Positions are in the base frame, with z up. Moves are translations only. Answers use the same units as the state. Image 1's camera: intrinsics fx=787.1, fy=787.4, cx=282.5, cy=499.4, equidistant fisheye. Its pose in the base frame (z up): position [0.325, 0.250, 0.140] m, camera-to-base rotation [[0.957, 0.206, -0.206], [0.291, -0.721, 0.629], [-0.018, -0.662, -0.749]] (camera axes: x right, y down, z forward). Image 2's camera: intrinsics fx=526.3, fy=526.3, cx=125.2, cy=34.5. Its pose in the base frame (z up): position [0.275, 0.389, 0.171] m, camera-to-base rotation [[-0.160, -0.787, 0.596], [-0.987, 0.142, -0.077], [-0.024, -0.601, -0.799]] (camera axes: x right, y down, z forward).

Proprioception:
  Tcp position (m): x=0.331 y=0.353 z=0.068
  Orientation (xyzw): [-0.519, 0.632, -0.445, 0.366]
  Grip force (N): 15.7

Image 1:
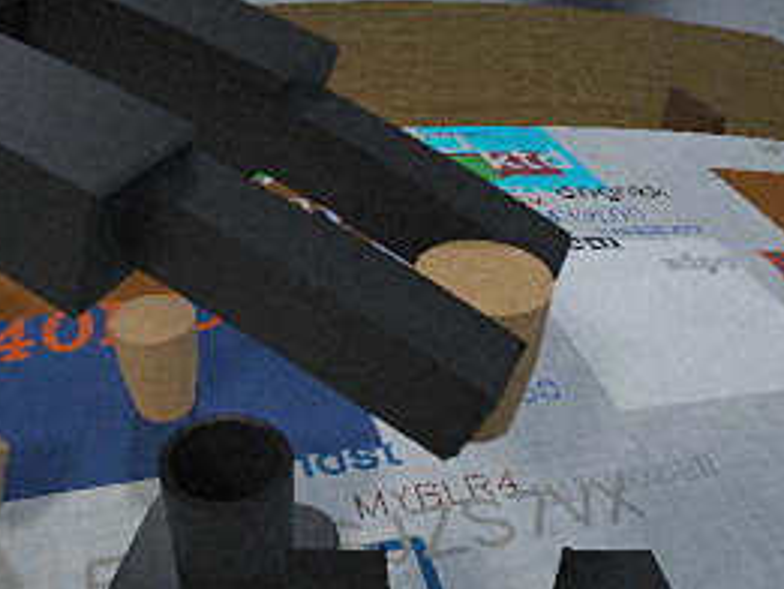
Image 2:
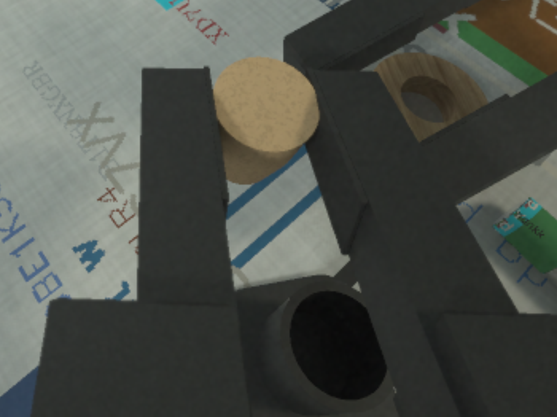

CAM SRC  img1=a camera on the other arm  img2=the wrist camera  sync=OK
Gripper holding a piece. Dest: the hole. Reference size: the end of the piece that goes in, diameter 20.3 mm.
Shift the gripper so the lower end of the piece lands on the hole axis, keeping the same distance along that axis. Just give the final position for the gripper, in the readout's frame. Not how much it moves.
x=0.289 y=0.341 z=0.068

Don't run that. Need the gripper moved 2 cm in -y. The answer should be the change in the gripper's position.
x=0.000 y=-0.020 z=0.000

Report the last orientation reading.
[-0.519, 0.632, -0.445, 0.366]
